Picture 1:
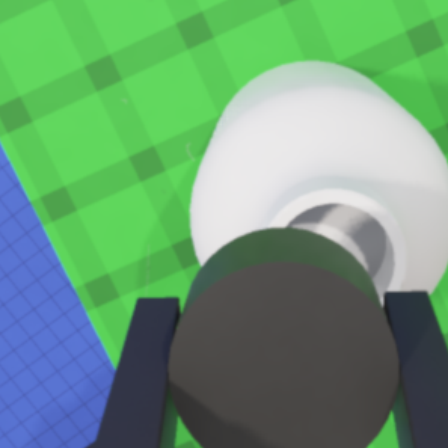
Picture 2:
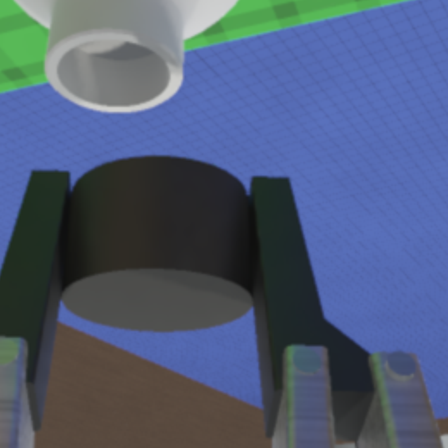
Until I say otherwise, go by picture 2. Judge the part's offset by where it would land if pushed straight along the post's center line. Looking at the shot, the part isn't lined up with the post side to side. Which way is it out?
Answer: Right

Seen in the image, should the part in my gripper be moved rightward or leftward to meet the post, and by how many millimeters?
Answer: Leftward, 12 mm

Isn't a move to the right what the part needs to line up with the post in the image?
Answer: No

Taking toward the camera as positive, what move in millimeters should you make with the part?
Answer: -2 mm

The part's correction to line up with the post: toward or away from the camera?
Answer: Away

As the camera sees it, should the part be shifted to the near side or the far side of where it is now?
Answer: the far side
